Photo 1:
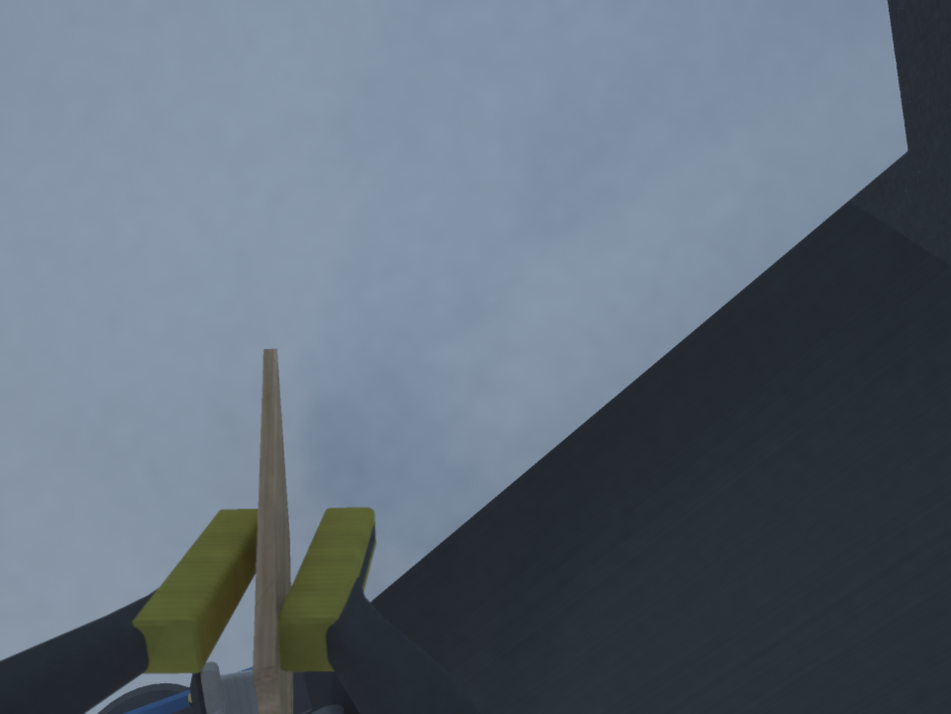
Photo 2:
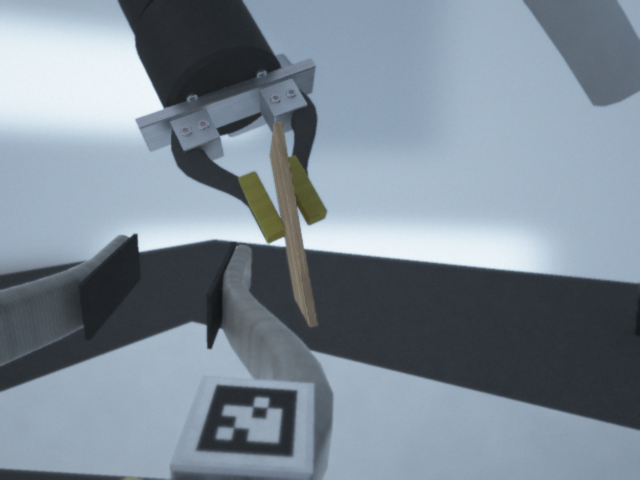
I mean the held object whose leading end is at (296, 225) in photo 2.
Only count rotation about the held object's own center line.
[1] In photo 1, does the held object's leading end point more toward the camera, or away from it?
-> Away

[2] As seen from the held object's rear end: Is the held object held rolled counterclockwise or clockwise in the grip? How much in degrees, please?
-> Counterclockwise, 13.9 deg
